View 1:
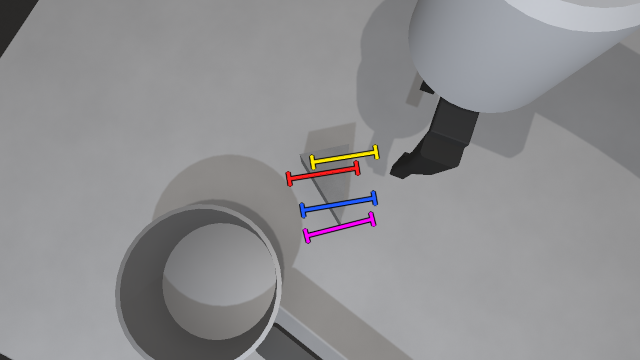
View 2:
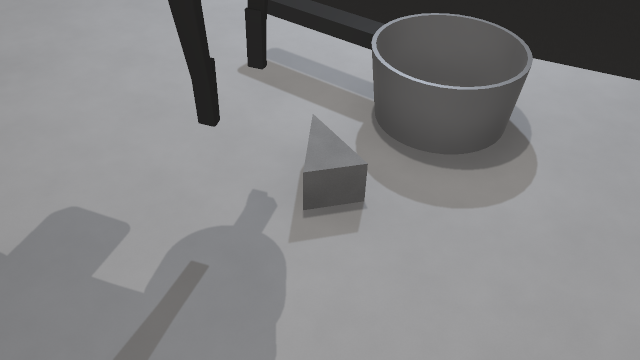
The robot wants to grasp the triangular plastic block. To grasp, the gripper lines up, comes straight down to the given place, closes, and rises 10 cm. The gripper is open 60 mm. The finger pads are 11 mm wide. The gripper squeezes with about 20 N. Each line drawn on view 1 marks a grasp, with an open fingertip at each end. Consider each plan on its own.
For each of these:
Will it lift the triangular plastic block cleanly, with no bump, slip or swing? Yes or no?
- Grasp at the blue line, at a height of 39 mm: No
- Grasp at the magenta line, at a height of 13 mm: Yes
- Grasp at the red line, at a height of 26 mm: Yes
